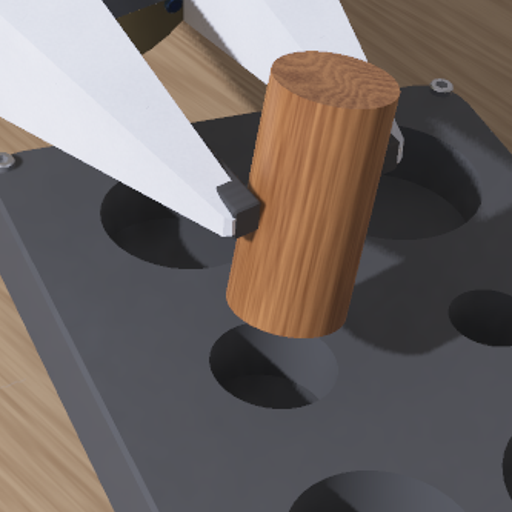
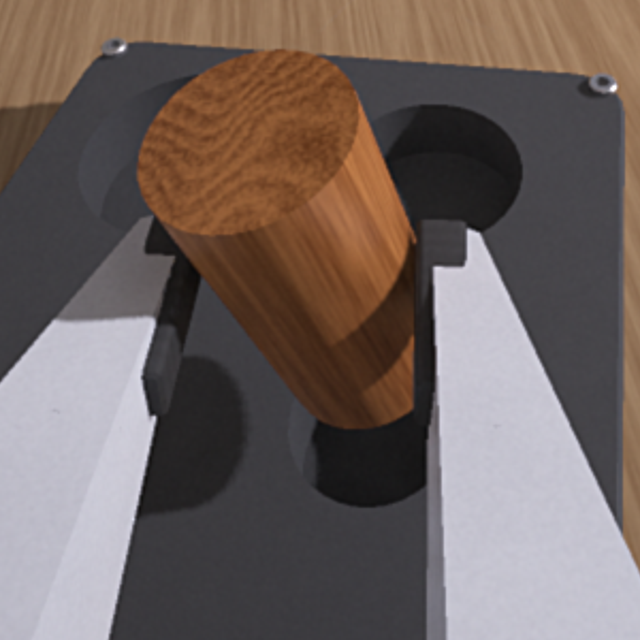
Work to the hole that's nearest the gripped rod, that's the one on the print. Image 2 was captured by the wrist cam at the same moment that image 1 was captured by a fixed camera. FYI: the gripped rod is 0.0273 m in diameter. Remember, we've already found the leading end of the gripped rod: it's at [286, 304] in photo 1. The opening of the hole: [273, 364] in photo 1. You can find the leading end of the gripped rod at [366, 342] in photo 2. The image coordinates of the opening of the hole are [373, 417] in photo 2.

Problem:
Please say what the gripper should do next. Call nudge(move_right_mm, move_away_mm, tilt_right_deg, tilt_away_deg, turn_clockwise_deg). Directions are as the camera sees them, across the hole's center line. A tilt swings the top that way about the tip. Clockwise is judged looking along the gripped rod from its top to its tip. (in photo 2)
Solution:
nudge(-1.3, -2.1, 10, 3, 0)
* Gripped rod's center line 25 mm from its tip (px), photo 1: [307, 207]
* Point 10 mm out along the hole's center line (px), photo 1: [278, 331]
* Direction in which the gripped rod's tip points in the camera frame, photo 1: [-0.14, 0.85, 0.50]
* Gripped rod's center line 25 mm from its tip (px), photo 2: [322, 265]
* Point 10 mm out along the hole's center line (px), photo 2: [367, 389]
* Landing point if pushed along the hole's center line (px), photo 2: [378, 404]
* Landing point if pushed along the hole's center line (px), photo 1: [276, 371]
